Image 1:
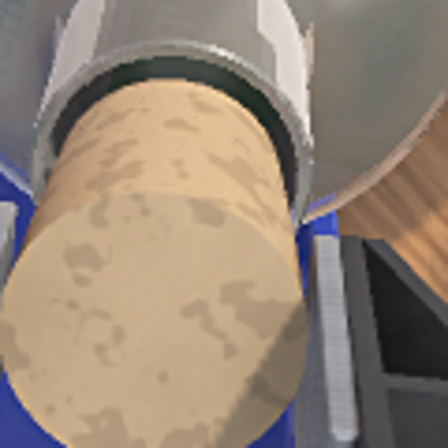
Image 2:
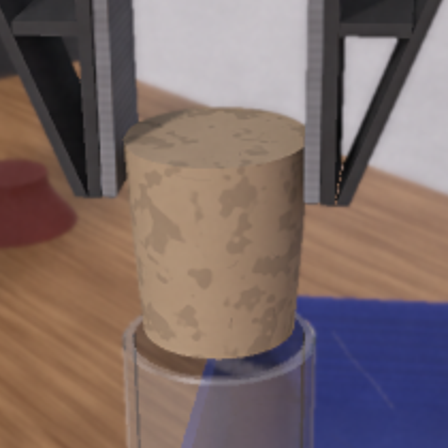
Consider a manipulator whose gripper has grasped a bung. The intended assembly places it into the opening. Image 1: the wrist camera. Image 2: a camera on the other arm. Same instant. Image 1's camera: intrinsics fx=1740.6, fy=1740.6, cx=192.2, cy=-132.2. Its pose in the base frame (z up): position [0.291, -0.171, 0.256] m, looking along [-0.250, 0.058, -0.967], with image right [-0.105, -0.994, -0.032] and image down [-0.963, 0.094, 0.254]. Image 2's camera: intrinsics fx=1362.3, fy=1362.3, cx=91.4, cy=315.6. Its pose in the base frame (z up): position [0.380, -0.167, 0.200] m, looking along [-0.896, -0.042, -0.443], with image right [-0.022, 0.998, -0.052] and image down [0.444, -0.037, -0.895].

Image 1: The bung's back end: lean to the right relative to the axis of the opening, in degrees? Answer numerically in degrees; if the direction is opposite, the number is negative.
0
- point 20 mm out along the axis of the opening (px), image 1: [157, 293]
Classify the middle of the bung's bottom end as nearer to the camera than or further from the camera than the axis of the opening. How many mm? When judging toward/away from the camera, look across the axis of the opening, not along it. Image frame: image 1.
further, 0.1 mm
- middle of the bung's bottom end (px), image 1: [168, 184]
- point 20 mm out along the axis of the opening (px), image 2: [216, 182]
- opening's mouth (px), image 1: [170, 175]
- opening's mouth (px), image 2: [218, 335]
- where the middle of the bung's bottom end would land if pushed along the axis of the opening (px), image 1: [169, 176]
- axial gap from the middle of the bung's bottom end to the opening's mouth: 1.6 mm
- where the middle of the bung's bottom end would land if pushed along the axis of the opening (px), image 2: [218, 334]
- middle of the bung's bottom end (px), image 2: [218, 323]
